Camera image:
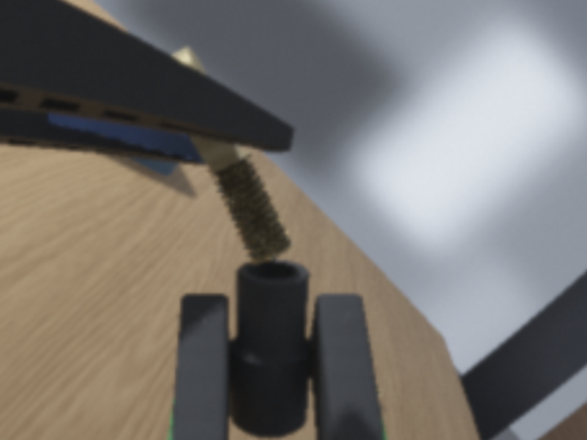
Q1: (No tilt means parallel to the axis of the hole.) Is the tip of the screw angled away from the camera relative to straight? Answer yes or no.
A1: no
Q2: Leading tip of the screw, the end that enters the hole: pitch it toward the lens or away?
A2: Away
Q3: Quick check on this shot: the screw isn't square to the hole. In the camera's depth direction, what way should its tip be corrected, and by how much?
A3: Away from the camera, 5°
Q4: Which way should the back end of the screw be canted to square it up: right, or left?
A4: It should be canted right.
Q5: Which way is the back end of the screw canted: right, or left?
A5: It's canted left.
